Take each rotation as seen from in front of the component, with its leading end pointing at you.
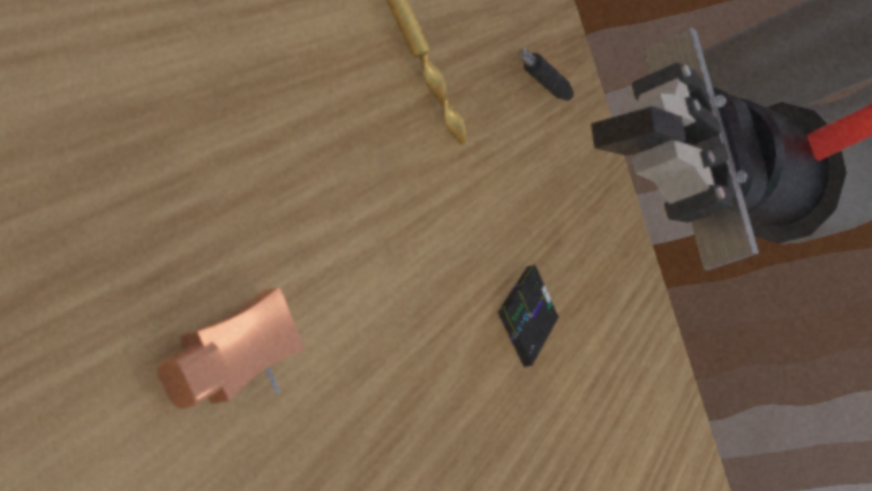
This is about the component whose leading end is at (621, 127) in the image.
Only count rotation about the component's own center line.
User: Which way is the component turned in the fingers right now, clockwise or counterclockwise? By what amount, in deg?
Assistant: 7° clockwise

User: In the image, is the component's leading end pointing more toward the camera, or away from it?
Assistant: toward
